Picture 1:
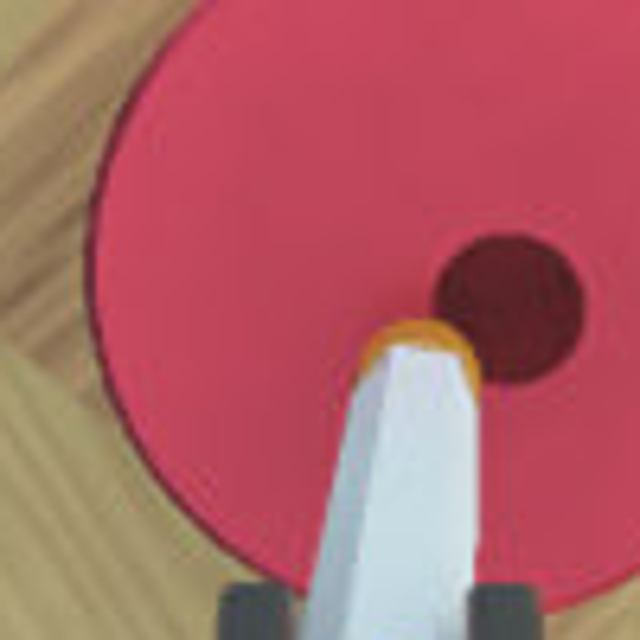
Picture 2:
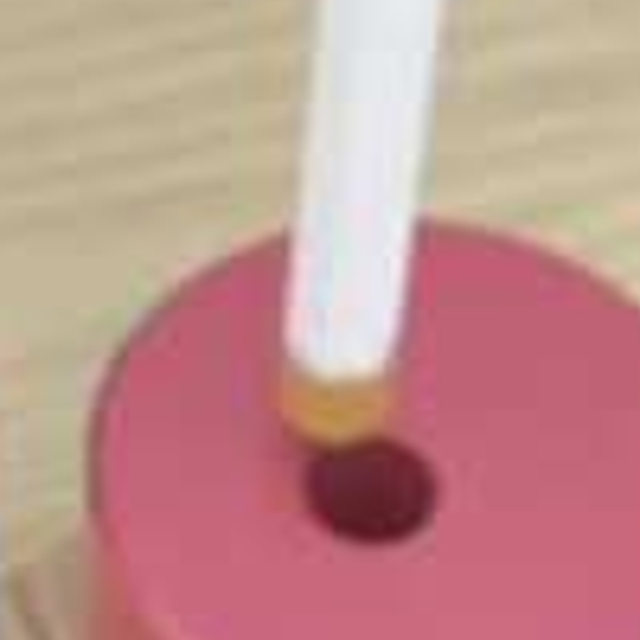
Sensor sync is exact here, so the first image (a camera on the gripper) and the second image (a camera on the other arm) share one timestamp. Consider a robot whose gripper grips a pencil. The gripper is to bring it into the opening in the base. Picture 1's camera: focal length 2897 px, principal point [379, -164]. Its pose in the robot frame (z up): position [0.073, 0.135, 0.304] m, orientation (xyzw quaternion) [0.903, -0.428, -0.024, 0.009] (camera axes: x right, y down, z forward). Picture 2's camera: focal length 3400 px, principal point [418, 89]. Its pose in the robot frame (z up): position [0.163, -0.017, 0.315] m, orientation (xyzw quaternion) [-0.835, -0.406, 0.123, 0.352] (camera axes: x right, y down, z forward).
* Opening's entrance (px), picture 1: [508, 309]
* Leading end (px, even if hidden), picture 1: [419, 376]
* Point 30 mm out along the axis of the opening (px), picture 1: [512, 400]
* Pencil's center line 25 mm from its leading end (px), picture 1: [409, 454]
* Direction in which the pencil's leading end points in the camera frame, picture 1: [0.04, -0.02, 1.00]
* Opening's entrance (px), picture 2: [370, 489]
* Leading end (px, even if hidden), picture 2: [332, 405]
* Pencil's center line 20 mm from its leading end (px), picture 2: [350, 252]
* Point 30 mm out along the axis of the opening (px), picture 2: [397, 258]
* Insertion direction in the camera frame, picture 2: [-0.08, 0.69, 0.72]
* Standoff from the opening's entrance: 0.16 cm
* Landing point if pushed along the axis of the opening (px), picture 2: [331, 417]
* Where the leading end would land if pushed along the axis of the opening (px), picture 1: [419, 371]
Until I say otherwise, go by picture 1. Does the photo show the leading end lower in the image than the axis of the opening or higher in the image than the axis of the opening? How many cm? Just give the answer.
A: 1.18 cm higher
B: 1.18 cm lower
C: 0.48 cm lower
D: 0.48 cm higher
C
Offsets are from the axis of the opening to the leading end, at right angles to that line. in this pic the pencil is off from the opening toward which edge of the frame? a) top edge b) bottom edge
b
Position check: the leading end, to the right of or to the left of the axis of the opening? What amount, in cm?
0.68 cm left
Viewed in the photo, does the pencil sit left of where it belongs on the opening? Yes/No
Yes
